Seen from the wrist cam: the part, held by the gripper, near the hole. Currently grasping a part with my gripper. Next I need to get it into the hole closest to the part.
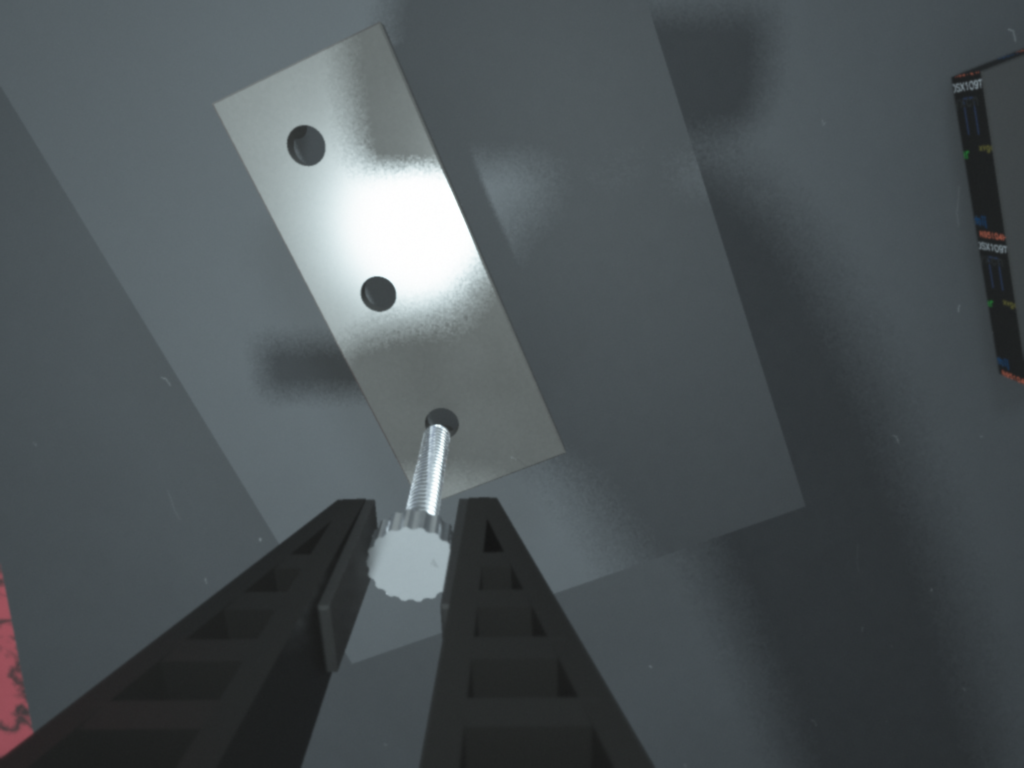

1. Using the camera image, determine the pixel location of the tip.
[437, 436]
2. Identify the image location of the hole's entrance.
[441, 423]
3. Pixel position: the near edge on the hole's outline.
[446, 408]
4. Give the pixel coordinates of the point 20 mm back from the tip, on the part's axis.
[427, 484]
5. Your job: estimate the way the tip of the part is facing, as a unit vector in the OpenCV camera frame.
[-0.02, -0.39, 0.92]
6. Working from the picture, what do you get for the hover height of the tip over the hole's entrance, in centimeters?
0.3
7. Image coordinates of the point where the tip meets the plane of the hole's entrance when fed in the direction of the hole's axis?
[438, 431]
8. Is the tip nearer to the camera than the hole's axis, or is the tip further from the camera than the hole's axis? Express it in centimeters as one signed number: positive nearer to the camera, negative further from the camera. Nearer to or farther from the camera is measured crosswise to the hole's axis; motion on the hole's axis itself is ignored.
-0.2
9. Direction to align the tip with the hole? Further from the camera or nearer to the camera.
nearer
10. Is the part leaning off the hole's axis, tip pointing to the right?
no
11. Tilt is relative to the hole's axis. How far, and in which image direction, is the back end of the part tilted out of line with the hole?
3° to the right
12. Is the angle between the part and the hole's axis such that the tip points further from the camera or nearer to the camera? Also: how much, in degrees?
4° nearer
